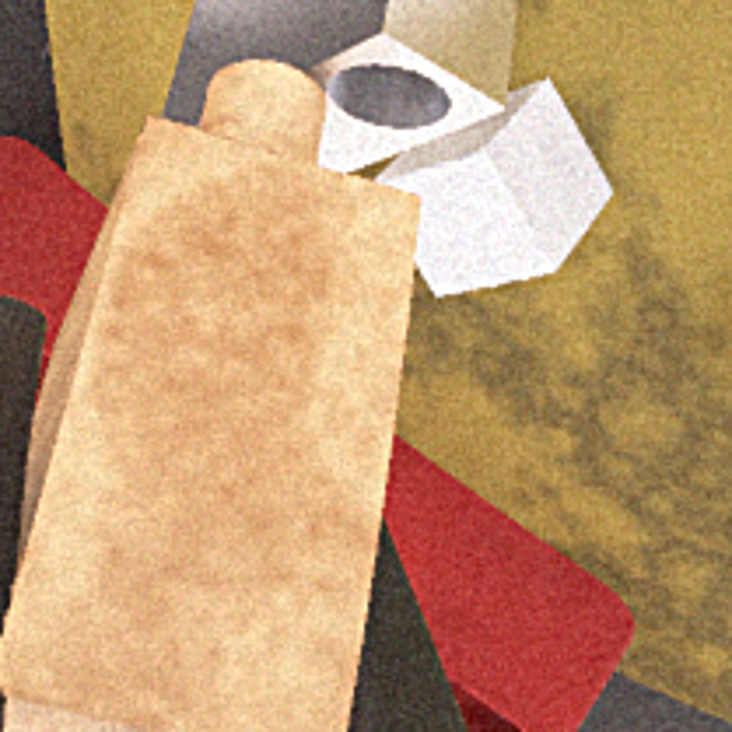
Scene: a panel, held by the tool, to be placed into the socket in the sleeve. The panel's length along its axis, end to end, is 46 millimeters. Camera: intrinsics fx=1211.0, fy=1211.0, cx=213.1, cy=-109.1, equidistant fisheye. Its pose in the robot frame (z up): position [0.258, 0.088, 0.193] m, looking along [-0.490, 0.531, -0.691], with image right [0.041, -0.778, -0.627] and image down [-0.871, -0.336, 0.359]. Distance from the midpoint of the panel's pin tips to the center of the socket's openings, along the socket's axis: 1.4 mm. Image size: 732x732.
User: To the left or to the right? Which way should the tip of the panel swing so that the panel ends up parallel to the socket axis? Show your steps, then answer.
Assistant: Tip at [237, 149]
30 mm back along its center line: [154, 515]
If it were straight, that would be at [138, 521]
The difference has a component of 14.7 px to the right
At about 14.96 px/mm, that's 14.7 / 14.96 = 1.0 mm
Its tail end leans asin(1.0 / 30) = 2° that way, so its tip points to the left
Answer: Right
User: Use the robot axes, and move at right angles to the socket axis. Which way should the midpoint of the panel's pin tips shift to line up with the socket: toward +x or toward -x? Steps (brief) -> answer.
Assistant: Move to the right ≈ 5.4 mm, along [-0.10, -0.88, -0.46]
Move away from the viewer ≈ -3.2 mm, along [-0.92, 0.26, -0.28]
x: 5.4 × -0.1 + -3.2 × -0.92 = 2.4 mm
Answer: +x
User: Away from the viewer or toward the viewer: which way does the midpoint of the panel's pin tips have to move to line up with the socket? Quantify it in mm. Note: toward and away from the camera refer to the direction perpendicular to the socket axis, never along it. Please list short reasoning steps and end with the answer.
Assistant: Tip at [237, 149], socket at [314, 131]
Gap along the axis ≈ 1.4 mm
Pushed straight in, it lands at [241, 134]
Its miss has a component of 19.1 px away from the viewer
Scale that way ≈ 5.96 px/mm
Offset = 19.1 / 5.96 = 3.2 mm
Answer: Toward, 3.2 mm
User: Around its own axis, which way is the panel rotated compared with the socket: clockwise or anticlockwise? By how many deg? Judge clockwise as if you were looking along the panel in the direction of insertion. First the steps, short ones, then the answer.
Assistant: Across its tip, its midline runs from [186, 134] to [288, 164]
Matched to the socket, that would run from [195, 125] to [278, 172]
So it's rolled about 22° anticlockwise
Answer: Anticlockwise, 22°
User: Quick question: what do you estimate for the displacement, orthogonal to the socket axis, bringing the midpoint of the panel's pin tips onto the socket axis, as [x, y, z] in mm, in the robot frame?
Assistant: [2.4, -5.6, -1.6]
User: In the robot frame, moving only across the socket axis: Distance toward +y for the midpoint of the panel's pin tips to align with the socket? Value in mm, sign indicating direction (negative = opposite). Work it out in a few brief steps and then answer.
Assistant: Move to the right ≈ 5.4 mm, along [-0.10, -0.88, -0.46]
Move away from the viewer ≈ -3.2 mm, along [-0.92, 0.26, -0.28]
y: 5.4 × -0.88 + -3.2 × 0.26 = -5.6 mm
Answer: -5.6
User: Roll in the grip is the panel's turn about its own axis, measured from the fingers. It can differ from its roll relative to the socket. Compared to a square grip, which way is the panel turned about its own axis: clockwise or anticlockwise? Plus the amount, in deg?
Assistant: Anticlockwise, 25°
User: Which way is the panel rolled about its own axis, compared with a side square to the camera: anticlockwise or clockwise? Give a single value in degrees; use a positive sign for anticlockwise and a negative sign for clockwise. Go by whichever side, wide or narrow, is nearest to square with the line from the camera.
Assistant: -9
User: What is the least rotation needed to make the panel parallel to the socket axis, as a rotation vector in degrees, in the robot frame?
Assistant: [-2, -5, -3]
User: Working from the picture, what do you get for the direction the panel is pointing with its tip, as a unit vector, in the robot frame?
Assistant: [0.27, 0.45, -0.85]
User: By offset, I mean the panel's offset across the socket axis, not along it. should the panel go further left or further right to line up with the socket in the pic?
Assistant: further right
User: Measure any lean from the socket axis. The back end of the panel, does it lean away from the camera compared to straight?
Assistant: No
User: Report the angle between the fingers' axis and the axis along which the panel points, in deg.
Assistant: 18°
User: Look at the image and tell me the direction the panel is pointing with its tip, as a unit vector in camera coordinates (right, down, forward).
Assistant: [0.19, -0.69, 0.69]
